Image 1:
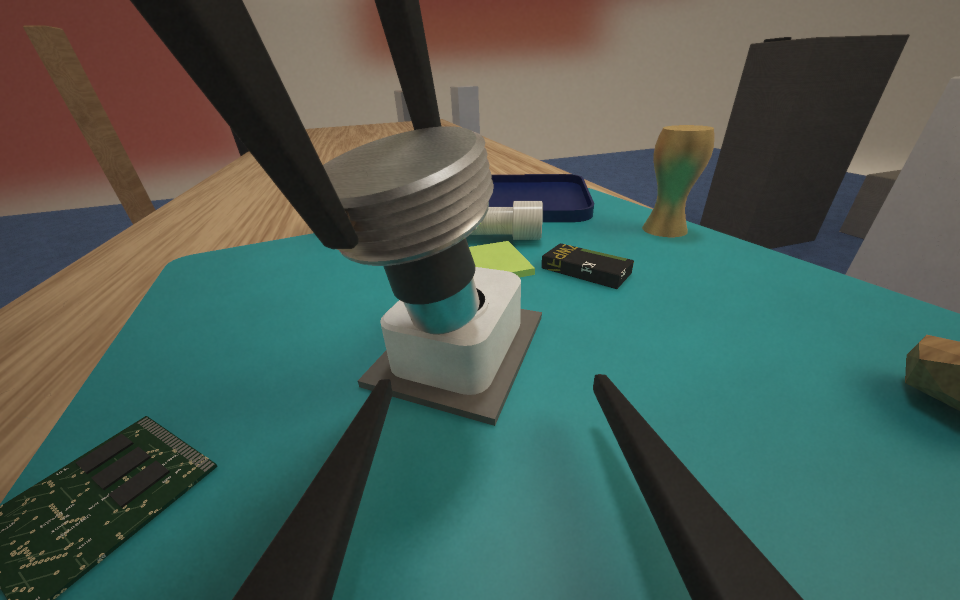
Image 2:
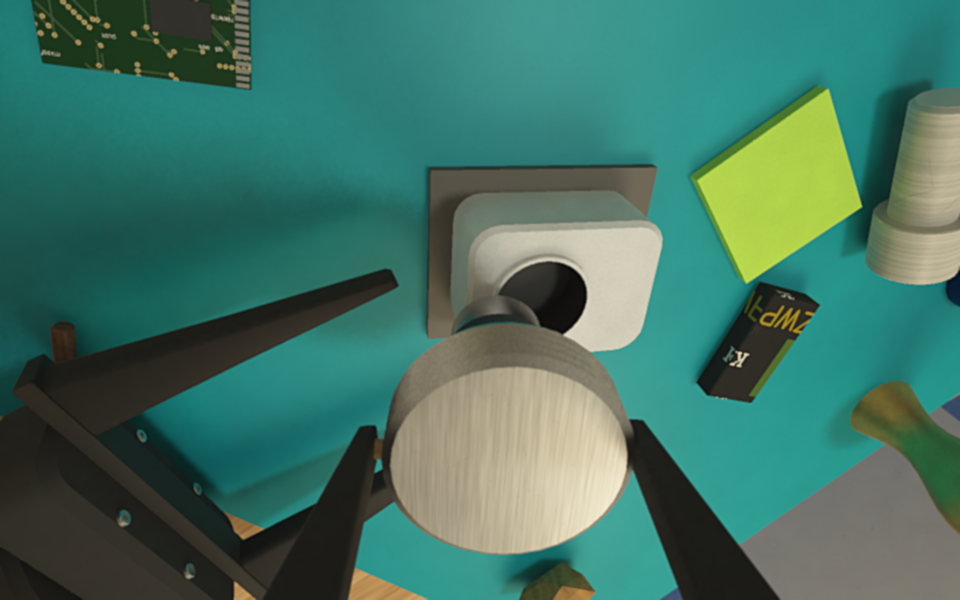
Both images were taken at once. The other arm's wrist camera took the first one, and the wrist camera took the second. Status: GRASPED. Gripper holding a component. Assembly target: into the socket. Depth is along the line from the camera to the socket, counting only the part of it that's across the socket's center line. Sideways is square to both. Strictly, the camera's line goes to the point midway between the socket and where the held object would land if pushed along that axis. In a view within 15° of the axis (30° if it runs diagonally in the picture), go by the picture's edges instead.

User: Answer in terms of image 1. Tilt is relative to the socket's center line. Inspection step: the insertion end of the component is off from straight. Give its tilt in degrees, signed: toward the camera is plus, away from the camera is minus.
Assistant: -7°
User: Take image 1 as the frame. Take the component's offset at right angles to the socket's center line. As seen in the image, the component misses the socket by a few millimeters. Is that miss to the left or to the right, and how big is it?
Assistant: To the left, 2.4 mm
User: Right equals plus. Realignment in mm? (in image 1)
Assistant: 2.4 mm
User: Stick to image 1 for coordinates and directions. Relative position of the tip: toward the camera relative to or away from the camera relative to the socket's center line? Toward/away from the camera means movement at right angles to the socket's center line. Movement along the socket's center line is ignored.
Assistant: Toward
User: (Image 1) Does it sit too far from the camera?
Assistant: No.
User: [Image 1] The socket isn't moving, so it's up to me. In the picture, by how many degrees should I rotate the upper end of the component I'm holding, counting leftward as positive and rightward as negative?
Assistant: -10°
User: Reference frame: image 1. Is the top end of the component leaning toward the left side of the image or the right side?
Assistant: Left side
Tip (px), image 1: [445, 310]
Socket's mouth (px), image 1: [450, 300]
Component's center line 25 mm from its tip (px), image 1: [428, 260]
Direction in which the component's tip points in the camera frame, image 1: [0.21, 0.75, 0.63]
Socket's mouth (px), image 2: [541, 304]
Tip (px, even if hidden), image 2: [495, 334]
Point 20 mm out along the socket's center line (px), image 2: [561, 338]
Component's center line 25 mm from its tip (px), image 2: [499, 376]
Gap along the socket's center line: 6.2 mm
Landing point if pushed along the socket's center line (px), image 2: [491, 324]
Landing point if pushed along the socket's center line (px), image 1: [447, 322]
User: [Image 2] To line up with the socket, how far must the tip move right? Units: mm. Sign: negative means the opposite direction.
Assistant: 17.8
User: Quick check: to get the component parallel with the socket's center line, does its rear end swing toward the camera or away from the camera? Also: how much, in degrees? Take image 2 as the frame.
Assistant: Away, 10°
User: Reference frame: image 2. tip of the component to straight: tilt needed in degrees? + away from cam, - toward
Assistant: -10°
